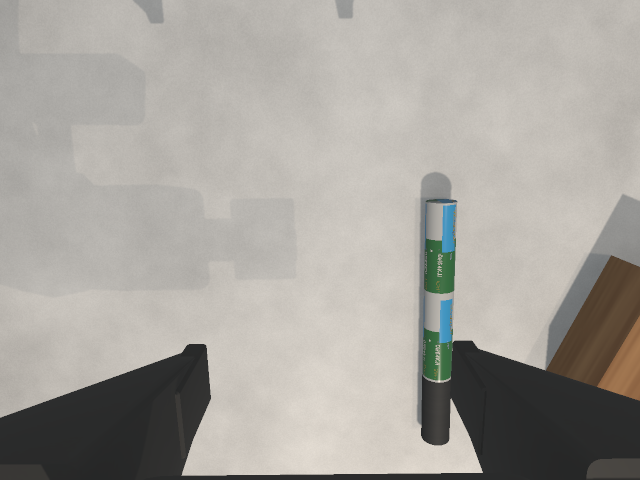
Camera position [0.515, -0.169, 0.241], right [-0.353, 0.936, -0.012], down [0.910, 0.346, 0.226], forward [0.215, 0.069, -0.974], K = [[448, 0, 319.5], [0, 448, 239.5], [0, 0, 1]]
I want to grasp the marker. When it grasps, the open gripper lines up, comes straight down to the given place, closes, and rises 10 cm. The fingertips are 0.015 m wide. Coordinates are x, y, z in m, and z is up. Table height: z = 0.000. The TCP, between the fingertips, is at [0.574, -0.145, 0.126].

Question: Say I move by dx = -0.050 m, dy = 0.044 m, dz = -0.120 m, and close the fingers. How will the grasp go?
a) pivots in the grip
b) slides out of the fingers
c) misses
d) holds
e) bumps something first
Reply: d

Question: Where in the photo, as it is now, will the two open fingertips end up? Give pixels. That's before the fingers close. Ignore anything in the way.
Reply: [374, 201] and [504, 198]

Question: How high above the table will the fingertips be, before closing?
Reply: 0.006 m
